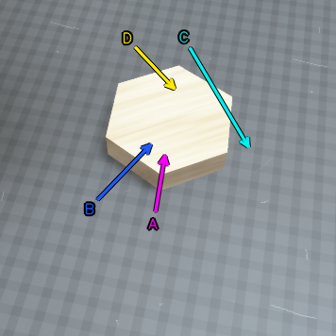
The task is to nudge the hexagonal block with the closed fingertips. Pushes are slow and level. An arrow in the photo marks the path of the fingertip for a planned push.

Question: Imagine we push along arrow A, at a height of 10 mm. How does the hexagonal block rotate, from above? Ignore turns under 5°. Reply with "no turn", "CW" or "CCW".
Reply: no turn
